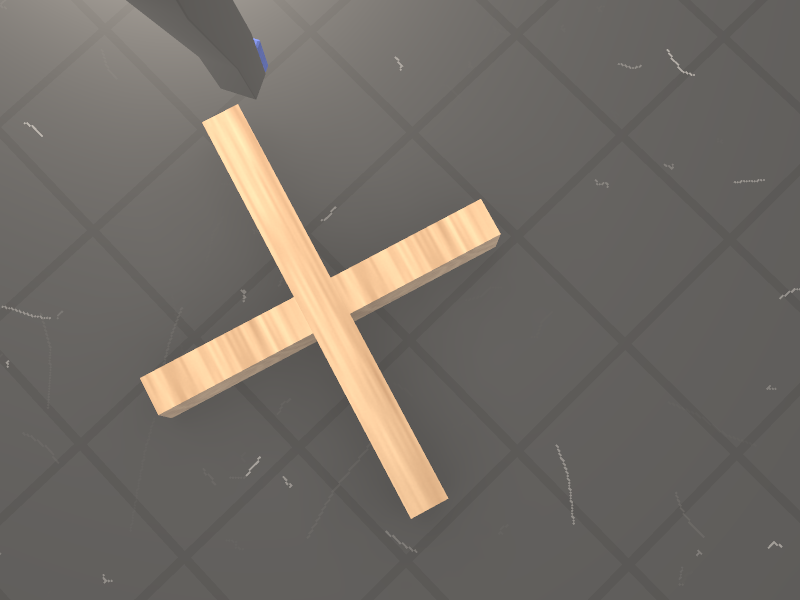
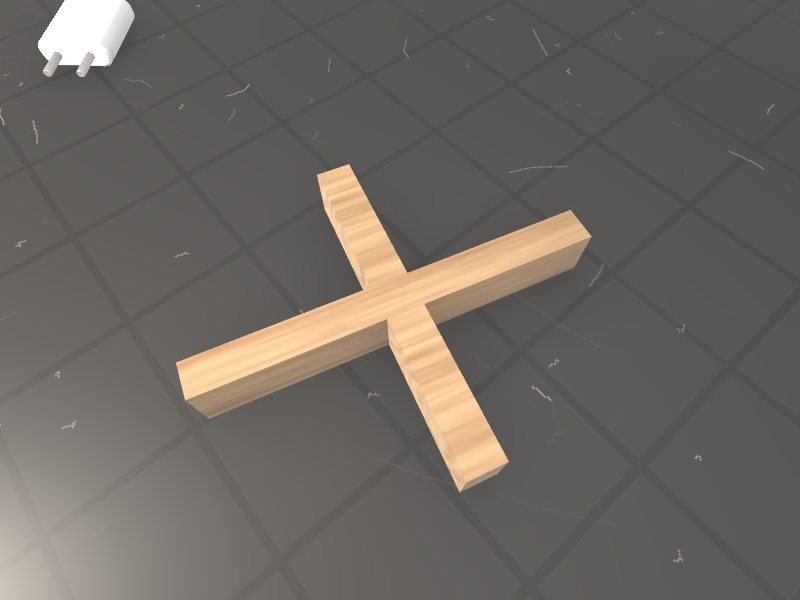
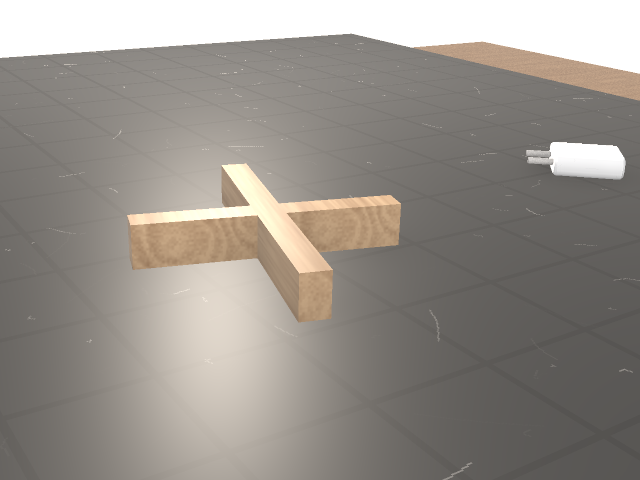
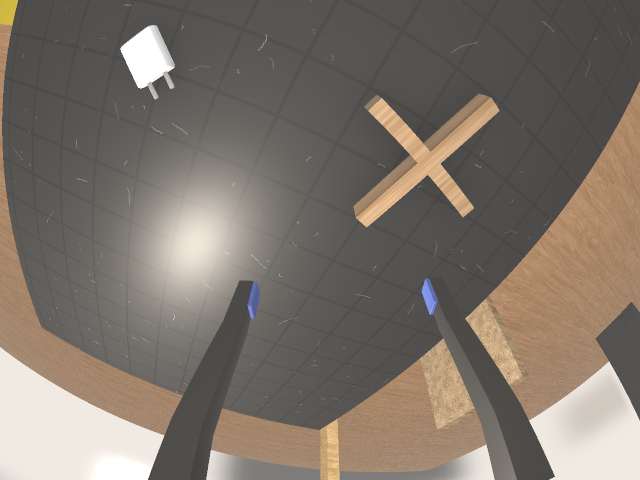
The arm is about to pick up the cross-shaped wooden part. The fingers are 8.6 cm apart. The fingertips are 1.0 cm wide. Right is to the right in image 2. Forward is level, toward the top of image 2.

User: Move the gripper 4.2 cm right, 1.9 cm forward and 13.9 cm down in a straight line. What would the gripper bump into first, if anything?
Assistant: The cross-shaped wooden part
